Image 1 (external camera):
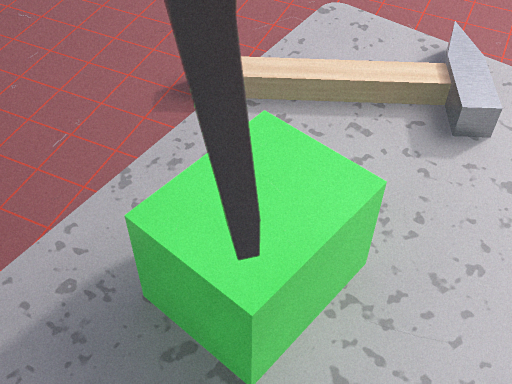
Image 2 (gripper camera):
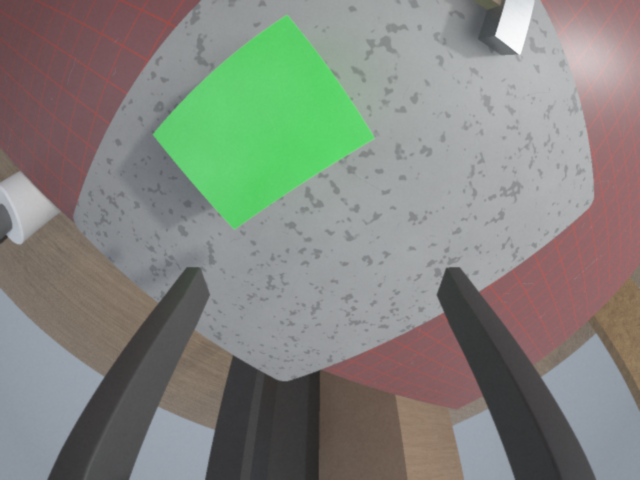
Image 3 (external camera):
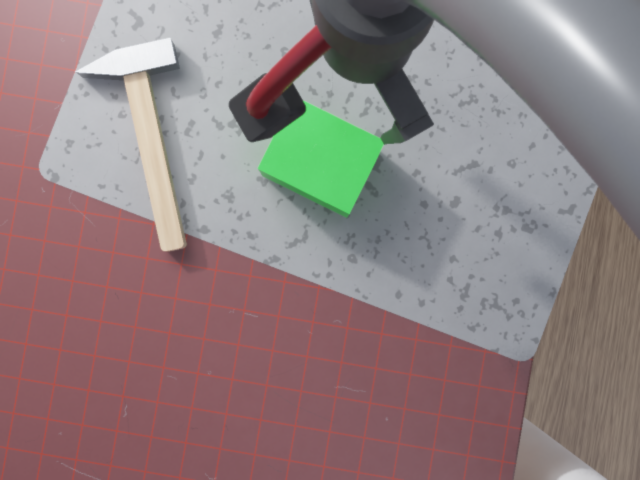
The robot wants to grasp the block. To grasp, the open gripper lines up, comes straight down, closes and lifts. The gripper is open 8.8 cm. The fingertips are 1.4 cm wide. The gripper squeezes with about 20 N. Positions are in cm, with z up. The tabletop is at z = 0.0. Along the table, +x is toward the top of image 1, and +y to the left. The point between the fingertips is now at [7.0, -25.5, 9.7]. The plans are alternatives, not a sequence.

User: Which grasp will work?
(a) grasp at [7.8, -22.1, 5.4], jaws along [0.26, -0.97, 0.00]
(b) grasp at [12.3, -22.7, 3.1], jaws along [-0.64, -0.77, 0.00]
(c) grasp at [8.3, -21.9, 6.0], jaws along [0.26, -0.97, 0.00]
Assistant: (b)

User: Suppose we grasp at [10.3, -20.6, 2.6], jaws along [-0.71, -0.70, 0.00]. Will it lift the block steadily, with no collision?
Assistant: Yes

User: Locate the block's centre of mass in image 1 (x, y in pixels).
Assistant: [258, 242]
